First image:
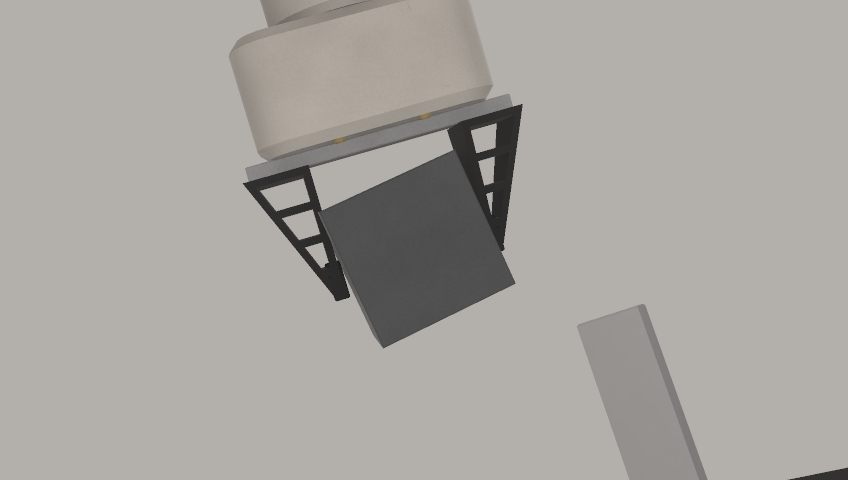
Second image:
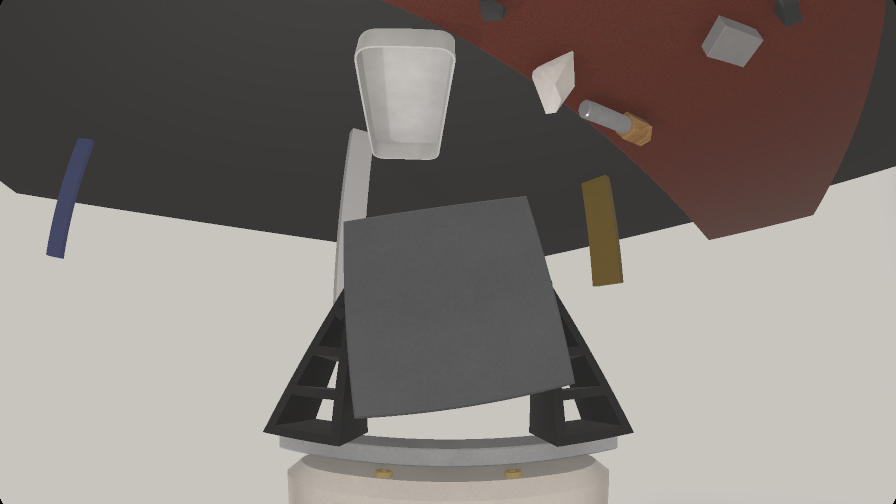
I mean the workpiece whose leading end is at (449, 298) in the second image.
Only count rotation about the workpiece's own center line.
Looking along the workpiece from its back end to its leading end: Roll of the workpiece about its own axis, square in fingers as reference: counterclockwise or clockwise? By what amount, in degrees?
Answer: 9° clockwise
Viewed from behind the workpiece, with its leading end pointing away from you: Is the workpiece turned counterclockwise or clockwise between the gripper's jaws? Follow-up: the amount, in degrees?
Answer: 9° clockwise
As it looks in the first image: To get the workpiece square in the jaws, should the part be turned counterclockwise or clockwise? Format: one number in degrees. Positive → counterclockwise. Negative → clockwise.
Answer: -9
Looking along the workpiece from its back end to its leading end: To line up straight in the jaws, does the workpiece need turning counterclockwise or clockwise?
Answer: Counterclockwise
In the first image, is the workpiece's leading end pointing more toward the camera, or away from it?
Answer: Toward
